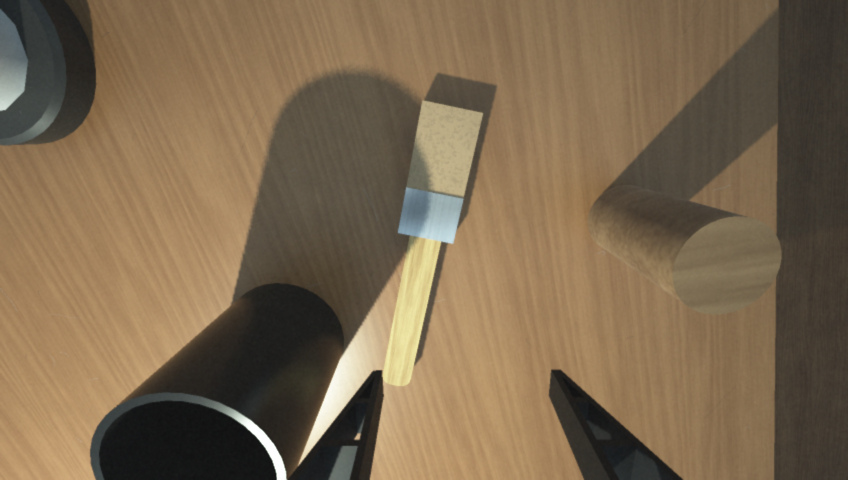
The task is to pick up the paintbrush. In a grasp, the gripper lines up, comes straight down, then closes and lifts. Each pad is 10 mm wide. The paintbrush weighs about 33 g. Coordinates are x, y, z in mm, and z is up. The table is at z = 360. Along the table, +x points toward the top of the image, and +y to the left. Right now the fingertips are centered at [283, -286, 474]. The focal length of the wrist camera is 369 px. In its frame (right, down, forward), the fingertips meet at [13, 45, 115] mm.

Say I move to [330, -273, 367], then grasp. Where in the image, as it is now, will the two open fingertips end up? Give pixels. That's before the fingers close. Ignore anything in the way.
[380, 185] and [474, 183]

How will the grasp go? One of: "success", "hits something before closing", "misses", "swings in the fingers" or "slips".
success

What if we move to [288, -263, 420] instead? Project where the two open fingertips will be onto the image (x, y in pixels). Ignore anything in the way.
[346, 293] and [462, 291]

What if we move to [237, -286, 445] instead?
[394, 430] and [518, 430]

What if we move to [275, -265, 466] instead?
[325, 387] and [477, 386]
